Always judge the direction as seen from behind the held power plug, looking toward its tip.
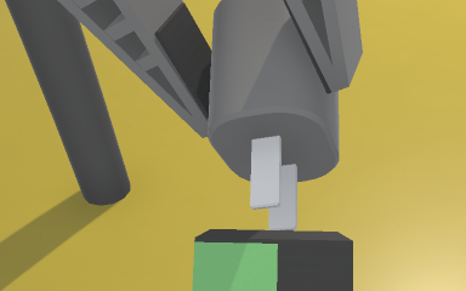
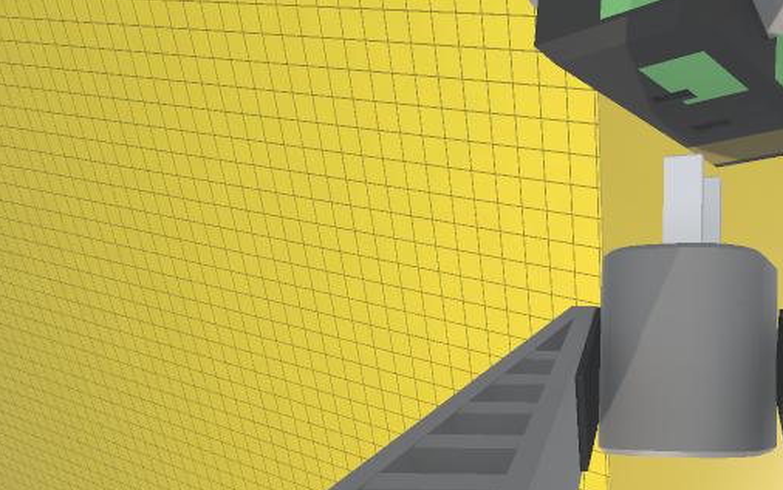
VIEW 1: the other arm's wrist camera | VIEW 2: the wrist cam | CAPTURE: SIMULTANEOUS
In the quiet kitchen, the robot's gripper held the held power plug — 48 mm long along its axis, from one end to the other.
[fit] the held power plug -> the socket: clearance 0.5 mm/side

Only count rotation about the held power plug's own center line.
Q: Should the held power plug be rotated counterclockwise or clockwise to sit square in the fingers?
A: Clockwise
